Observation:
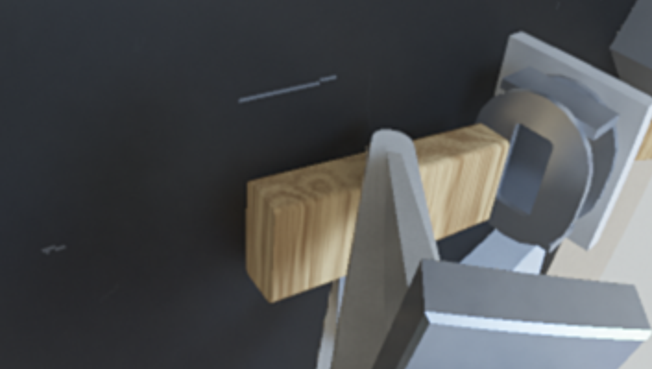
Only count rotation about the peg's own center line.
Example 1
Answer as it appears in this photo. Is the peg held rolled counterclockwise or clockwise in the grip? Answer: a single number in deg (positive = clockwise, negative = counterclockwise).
-10
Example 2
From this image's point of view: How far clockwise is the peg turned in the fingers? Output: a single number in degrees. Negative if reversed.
-10
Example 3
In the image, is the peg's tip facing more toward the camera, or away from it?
Away
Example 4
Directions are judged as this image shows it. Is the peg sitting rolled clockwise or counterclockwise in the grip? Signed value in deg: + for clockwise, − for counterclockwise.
-10
